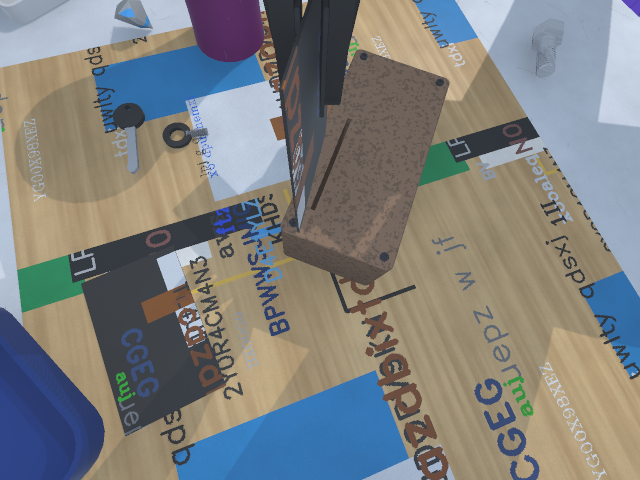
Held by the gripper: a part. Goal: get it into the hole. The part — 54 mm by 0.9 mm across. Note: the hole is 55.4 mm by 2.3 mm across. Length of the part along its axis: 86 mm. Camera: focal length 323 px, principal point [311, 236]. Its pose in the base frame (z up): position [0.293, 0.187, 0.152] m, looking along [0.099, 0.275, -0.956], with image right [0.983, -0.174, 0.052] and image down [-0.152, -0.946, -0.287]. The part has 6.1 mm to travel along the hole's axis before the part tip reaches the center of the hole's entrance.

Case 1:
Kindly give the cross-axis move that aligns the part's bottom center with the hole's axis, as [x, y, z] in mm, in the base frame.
[12.4, 11.3, 0.0]
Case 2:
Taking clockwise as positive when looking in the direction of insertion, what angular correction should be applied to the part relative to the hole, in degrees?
7°
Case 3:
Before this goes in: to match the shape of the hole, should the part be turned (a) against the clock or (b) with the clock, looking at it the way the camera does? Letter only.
b
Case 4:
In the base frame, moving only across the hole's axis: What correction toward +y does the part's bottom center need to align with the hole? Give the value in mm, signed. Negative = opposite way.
11.3
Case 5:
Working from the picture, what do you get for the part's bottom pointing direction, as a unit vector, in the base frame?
[0.05, -0.03, -1.00]
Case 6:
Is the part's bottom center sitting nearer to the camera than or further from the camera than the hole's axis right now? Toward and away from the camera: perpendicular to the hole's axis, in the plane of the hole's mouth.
Nearer
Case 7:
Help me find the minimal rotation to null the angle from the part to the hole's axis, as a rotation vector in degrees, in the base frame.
[2, 3, 0]
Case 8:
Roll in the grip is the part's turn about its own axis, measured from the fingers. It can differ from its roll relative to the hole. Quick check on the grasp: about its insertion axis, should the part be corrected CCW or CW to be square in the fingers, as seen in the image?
CCW
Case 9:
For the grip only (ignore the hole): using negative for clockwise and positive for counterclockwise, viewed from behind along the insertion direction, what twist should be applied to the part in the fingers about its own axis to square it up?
13°
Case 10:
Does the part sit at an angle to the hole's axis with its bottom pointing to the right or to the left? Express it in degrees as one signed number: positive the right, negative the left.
3
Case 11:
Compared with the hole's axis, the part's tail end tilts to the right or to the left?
Left
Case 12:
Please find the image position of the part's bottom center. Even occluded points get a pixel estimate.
[312, 179]
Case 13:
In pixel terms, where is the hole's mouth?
[332, 161]
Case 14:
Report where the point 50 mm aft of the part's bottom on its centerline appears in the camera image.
[312, 105]
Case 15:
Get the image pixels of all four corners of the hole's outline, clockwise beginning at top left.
[347, 118], [351, 119], [314, 210], [310, 208]
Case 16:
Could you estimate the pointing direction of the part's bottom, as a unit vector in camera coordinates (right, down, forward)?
[0.00, 0.31, 0.95]
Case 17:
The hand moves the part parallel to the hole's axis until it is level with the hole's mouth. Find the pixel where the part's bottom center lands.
[311, 185]
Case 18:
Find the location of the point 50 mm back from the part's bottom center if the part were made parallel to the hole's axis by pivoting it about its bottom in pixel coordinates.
[320, 109]
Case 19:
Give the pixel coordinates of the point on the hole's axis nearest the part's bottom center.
[333, 155]
